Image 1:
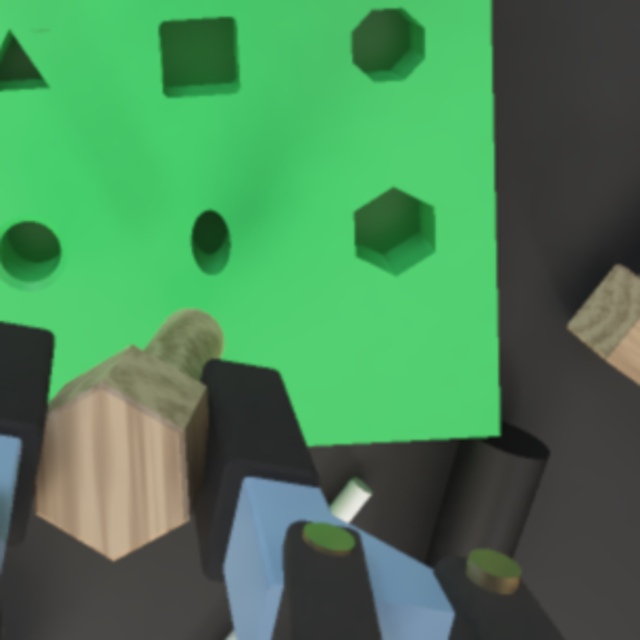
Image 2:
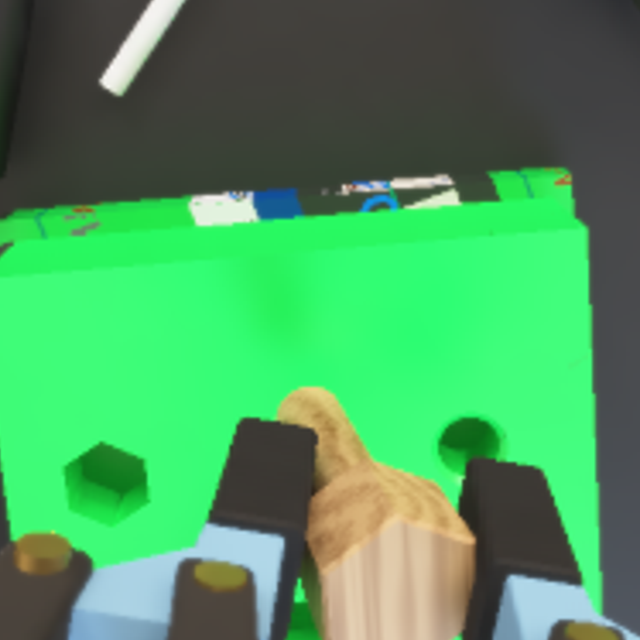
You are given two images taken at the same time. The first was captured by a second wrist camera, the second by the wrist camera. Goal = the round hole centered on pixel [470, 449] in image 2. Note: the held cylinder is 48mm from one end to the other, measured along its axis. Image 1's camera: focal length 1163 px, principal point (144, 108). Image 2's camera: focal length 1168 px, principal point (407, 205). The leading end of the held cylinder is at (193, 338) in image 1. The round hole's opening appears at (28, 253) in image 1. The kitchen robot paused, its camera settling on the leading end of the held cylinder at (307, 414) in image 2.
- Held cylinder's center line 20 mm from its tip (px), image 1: (163, 384)
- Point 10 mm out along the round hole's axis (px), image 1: (20, 273)
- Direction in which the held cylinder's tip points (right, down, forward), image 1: [0.23, -0.10, 0.97]
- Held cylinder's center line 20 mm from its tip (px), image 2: (340, 478)
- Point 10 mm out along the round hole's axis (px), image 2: (479, 476)
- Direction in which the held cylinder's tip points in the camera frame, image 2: [-0.29, -0.23, 0.93]
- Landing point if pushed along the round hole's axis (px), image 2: (307, 393)
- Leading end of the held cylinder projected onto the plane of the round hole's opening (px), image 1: (192, 317)
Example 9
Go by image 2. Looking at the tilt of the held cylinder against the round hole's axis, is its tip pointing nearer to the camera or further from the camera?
Nearer
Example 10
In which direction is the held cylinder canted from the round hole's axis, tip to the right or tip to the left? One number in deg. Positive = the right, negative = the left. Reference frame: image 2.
-11.1
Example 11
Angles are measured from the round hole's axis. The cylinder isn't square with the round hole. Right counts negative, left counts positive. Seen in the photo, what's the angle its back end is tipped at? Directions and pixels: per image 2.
-11.1°
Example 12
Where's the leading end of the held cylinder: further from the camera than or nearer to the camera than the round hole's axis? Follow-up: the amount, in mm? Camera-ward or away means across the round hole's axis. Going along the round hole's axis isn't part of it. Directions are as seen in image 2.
13.9 mm nearer
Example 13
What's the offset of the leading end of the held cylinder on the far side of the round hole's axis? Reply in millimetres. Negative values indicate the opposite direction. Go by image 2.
-13.9
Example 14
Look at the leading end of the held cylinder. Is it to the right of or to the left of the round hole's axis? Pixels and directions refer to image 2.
Left
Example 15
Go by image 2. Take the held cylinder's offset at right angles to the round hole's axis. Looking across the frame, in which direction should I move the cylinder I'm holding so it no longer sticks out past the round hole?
To the right.
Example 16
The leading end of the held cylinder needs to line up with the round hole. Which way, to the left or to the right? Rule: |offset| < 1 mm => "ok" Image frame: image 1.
Left
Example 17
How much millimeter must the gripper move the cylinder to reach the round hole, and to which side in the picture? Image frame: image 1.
25.9 mm to the left
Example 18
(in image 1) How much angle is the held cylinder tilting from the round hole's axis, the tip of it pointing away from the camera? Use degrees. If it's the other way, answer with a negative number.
1.1
